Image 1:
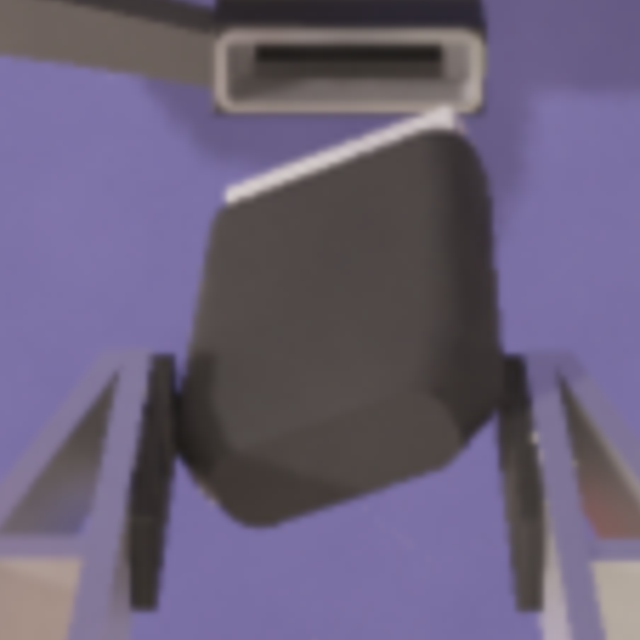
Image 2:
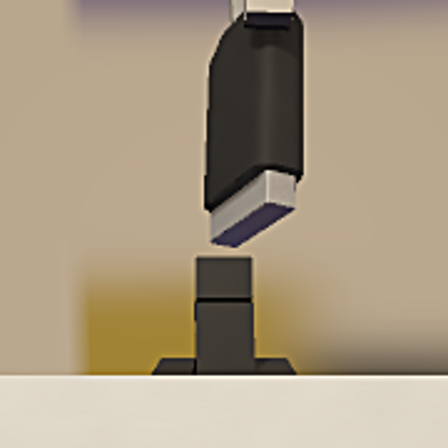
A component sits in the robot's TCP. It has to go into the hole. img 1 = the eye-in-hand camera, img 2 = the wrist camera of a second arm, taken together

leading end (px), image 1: (350, 172)
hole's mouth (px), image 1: (348, 72)
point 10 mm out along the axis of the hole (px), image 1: (349, 113)
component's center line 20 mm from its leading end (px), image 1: (344, 281)
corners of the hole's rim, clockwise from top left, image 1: (225, 40), (473, 41), (471, 103), (226, 103)
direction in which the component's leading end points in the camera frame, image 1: [0.04, -0.40, 0.92]
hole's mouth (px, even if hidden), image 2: (221, 282)
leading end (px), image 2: (250, 227)
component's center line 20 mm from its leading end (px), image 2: (252, 134)
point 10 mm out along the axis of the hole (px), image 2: (220, 233)
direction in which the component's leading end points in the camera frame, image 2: [-0.03, 0.95, -0.31]
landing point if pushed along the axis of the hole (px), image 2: (252, 282)
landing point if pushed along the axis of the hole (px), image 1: (350, 123)
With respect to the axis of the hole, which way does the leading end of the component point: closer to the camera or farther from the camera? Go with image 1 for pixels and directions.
closer
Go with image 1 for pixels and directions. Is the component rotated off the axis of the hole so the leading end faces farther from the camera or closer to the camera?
closer
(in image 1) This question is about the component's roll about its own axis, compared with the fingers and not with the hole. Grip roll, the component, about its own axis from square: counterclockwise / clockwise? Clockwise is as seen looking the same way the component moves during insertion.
counterclockwise
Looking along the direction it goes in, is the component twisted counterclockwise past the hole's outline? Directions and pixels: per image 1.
Yes.
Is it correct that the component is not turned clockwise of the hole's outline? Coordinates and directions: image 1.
Yes
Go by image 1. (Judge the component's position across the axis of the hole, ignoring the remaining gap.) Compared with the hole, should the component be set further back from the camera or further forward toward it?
Further forward
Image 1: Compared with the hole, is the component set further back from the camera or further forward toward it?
Further back
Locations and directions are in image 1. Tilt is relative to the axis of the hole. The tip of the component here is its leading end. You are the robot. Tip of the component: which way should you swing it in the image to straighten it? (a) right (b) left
b
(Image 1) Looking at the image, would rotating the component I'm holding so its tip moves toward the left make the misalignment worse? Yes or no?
No
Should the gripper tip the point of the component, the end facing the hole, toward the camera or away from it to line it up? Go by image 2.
Toward the camera
